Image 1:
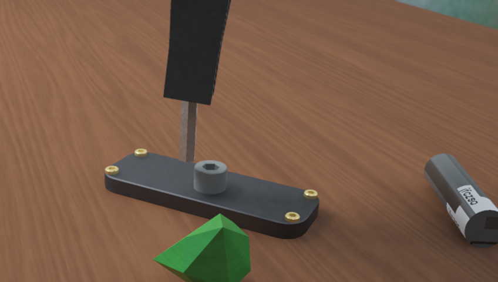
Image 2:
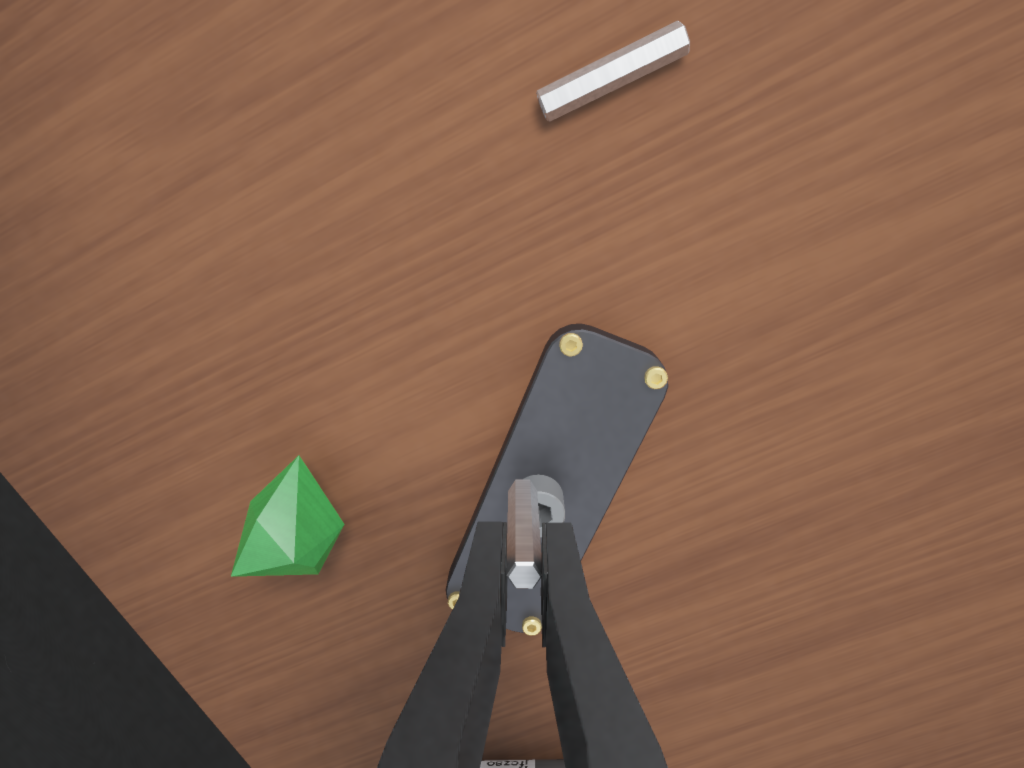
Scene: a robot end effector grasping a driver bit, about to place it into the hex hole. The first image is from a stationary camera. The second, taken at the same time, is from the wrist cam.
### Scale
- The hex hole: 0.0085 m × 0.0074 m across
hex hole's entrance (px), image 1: (210, 166)
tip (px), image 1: (186, 159)
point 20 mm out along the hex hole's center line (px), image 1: (213, 127)
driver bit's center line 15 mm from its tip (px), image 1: (188, 129)
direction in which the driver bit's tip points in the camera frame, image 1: [-0.07, 0.93, 0.35]
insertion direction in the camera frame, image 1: [-0.07, 0.93, 0.36]
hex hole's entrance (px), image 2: (538, 515)
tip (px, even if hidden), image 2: (522, 489)
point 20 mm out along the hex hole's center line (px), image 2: (540, 556)
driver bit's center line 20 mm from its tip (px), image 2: (523, 529)
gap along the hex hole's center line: 4.5 mm
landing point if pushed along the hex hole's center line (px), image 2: (522, 482)
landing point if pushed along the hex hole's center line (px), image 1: (186, 168)
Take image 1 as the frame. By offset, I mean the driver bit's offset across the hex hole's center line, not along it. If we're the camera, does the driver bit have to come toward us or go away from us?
away from us
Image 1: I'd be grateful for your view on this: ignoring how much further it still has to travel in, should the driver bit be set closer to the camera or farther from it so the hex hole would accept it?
farther
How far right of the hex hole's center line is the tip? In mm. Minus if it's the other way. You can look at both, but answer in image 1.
-11.4
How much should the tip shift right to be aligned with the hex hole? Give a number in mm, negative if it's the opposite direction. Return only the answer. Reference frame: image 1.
+11.4
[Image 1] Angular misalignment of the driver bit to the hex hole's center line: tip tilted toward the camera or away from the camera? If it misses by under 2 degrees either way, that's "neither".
neither
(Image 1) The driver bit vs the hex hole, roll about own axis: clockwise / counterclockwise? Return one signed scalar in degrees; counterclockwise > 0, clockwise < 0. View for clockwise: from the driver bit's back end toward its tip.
+21
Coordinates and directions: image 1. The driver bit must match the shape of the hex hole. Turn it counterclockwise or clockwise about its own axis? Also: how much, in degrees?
21 degrees clockwise
